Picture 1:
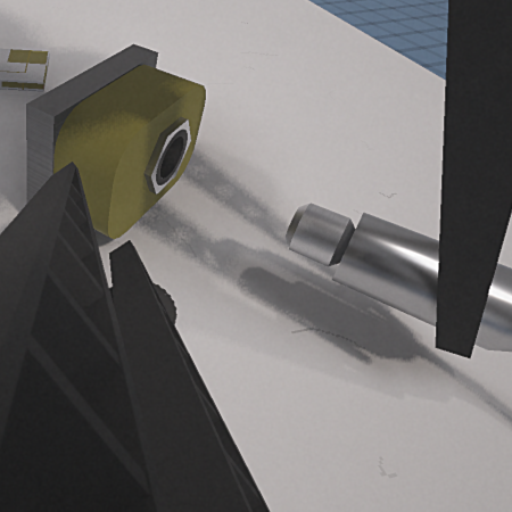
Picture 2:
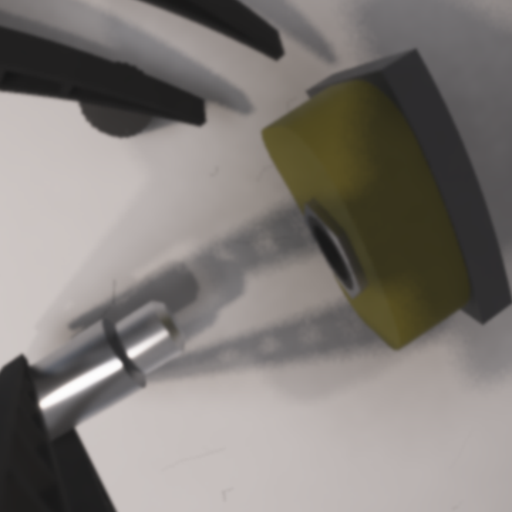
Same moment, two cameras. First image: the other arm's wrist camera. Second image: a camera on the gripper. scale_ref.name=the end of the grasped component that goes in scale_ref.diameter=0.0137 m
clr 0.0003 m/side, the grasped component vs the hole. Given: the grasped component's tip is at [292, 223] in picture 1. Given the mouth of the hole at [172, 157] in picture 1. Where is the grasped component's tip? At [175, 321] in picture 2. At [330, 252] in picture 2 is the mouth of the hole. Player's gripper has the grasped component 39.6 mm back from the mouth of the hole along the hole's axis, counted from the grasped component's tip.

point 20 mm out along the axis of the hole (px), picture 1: [232, 184]
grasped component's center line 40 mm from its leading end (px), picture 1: [467, 296]
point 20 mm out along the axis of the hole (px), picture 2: [259, 297]
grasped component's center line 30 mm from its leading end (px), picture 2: [70, 385]
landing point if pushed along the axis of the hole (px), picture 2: [320, 231]
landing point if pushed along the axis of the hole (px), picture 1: [163, 164]

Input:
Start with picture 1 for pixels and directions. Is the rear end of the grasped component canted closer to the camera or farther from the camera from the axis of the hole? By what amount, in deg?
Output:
closer, 1°

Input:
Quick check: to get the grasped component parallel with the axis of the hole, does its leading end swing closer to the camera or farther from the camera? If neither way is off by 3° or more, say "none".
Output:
none

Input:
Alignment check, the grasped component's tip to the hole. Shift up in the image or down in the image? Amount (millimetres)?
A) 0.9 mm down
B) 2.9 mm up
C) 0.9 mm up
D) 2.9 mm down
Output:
B

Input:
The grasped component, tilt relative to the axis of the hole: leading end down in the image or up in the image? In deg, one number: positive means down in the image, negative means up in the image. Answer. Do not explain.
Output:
2

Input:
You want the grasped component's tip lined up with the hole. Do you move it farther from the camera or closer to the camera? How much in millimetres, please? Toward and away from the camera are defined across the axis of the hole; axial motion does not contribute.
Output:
farther, 4.9 mm

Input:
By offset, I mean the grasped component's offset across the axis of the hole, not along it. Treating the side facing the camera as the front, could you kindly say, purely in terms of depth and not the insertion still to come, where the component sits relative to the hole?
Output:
In front of it

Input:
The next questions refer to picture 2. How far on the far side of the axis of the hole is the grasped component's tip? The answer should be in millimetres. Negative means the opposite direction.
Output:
-2.6

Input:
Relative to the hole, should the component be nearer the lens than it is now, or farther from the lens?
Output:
Farther
